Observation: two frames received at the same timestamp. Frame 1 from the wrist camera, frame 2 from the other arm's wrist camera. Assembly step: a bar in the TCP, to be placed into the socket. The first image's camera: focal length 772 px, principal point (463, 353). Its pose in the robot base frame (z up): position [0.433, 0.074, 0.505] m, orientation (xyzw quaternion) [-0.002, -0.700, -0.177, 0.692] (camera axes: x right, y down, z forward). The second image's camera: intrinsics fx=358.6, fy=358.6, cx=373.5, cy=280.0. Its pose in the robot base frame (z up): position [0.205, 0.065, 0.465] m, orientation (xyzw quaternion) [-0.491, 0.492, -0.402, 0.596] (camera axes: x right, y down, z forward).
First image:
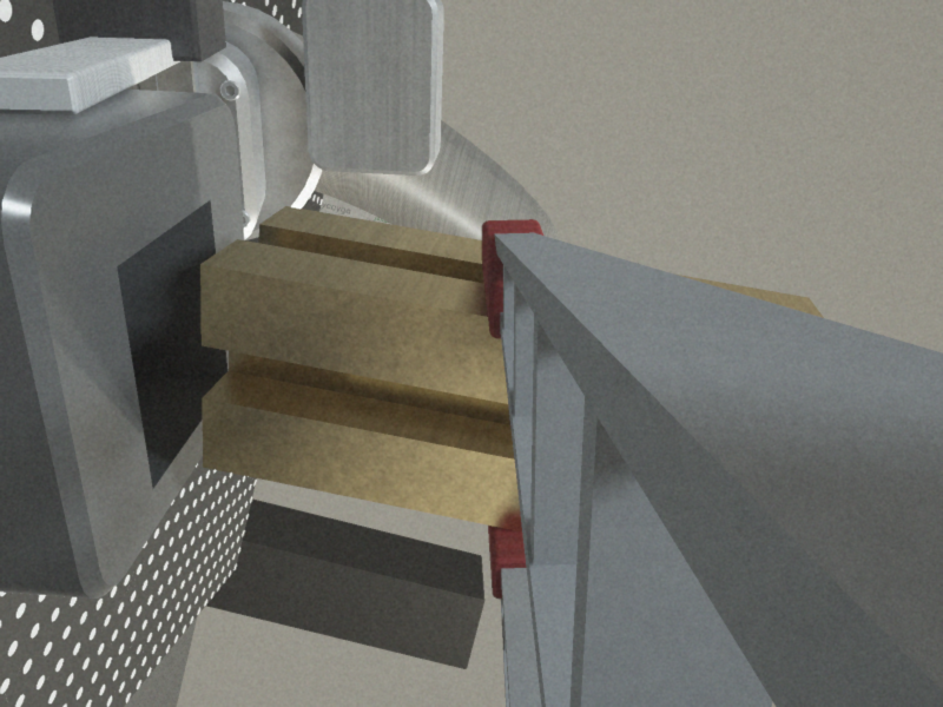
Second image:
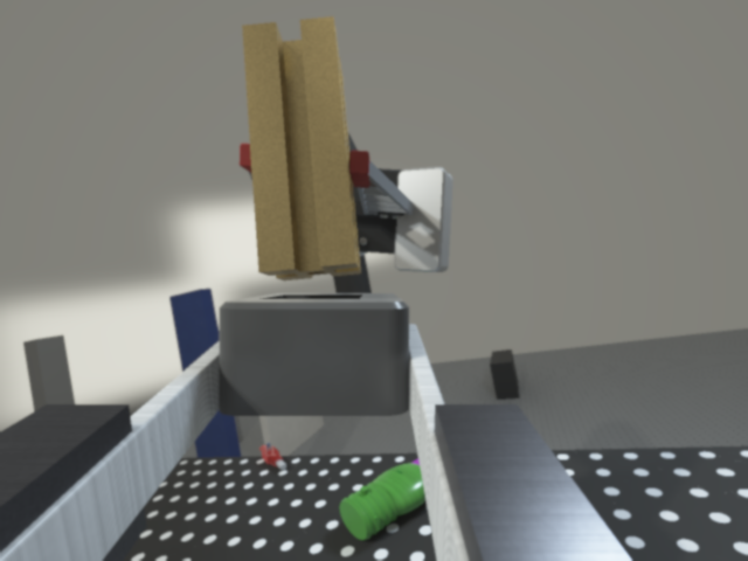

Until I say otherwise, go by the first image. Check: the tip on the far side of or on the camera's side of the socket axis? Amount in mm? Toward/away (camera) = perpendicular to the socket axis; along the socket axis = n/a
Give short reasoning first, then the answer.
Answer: The first image: tip at (247, 328), socket at (183, 334)
The second image: tip at (315, 273), socket at (316, 296)
Let g be the gap along the axis, d the offset away from the first image's camera, and s the offset downward in the first image
s ≈ -1.5 mm
In the first image it looks 8.8 mm out along the axis: 0.93 g + 0.37 d = 8.8
In the second image it looks -0.4 mm across the axis (right is positive): -0.56 d - 0.83 s = -0.4
Solving: g = 8.3 mm, d = 2.9 mm
=> far side, 2.9 mm

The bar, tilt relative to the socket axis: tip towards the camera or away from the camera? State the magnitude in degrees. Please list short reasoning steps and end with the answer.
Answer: If it were straight, the bar would be seen about 73° from end-on
It's seen about 70° from end-on
Its back end leans 73 - 70 = 3° towards the camera, so its tip points away from the camera
=> away, 3 degrees

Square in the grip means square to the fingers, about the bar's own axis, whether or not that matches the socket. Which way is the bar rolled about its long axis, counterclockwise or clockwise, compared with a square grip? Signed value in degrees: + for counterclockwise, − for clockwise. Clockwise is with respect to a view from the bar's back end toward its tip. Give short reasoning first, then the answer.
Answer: Across its tip, its midline runs from (245, 415) to (248, 231)
Square in the fingers, that would run from (246, 414) to (248, 231)
So it's rolled about 1° clockwise
=> -1

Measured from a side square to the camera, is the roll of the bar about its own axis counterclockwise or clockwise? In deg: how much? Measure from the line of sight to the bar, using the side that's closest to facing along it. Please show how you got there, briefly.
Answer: Across its tip, its midline runs from (245, 415) to (248, 231)
Square to the camera, that would run from (227, 428) to (266, 229)
So it's rolled about 27° counterclockwise
=> counterclockwise, 27 degrees

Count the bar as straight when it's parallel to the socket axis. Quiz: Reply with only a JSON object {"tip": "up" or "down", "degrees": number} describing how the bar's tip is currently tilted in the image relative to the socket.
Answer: {"tip": "up", "degrees": 7}

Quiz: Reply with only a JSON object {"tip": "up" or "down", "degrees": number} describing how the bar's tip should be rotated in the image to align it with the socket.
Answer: {"tip": "down", "degrees": 7}

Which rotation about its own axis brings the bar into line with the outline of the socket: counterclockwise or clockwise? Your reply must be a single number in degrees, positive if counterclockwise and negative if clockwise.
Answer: 0
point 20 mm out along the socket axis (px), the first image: (320, 342)
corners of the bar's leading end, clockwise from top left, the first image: (200, 264), (286, 205), (279, 373), (202, 467)
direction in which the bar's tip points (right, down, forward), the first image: [-0.98, -0.18, 0.07]
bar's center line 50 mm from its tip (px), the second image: (304, 135)
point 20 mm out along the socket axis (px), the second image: (316, 240)
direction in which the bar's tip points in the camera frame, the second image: [0.09, 0.99, -0.09]
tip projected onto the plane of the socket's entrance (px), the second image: (315, 297)
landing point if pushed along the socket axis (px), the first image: (191, 325)

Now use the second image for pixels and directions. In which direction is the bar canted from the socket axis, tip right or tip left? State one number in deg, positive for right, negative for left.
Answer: +5

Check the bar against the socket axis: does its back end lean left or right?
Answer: left

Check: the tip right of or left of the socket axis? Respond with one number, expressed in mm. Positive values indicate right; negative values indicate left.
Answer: -0.4
